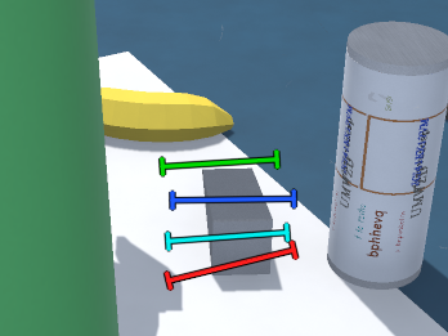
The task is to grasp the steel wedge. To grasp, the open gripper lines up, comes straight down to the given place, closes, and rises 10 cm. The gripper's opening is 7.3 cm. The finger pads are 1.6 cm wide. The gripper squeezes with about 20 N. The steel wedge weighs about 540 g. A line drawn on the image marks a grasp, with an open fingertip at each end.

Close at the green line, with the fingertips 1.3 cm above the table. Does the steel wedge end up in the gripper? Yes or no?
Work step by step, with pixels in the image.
Open fingertips: [162, 166] and [276, 159]
Way in: clear.
Between the pads: nothing. They close 0.5 cm short of it.
Answer: No
